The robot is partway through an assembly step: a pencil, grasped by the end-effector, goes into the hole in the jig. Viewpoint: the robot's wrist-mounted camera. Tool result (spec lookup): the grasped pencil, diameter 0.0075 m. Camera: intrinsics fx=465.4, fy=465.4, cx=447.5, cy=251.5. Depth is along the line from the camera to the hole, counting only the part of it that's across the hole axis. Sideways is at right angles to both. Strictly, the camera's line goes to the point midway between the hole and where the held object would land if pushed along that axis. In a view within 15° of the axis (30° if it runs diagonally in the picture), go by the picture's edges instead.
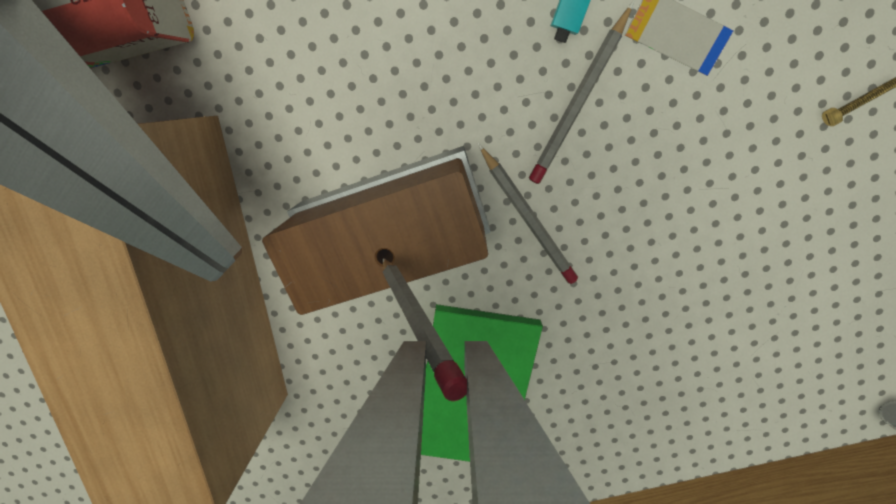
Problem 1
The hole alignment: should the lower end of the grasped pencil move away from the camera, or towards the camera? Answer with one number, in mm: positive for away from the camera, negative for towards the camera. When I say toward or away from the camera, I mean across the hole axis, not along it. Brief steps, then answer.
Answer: Leading end at [383, 259], hole at [384, 257]
Gap along the axis ≈ 2.5 mm
Pushed straight in, it lands at [384, 257]
Its miss has a component of 0.1 px towards the camera
Scale that way ≈ 2.0 px/mm
Offset = 0.1 / 2.0 = 0.0 mm
=> 0.0
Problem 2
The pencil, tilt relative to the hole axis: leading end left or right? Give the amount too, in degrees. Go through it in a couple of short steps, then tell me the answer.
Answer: Leading end at [383, 259]
50 mm back along its center line: [409, 305]
If it were straight, that would be at [361, 307]
The difference has a component of 43.0 px right
At about 2.78 px/mm, that's 43.0 / 2.78 = 15.5 mm
Its tail end leans asin(15.5 / 50) = 18° that way, so its leading end points left
=> left, 18°
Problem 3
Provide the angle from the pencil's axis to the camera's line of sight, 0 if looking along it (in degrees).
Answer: 23°
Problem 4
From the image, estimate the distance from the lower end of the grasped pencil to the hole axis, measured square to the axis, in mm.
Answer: 0.0 mm
